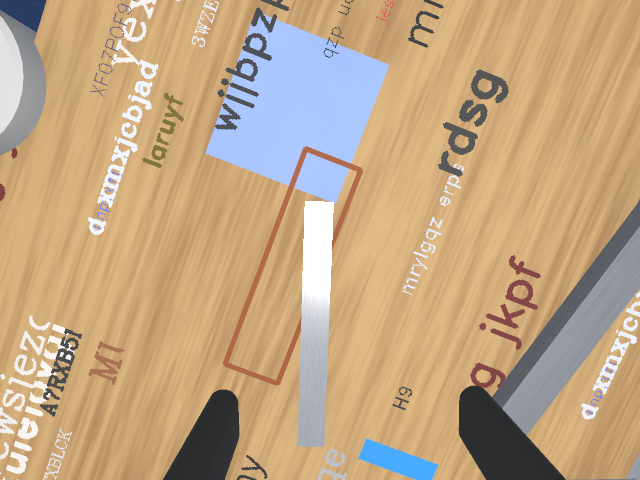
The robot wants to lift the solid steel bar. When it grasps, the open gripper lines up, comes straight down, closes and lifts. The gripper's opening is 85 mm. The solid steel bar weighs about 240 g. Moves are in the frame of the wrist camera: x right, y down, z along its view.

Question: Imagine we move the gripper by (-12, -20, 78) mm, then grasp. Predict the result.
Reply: It's held firmly, and lifts cleanly.
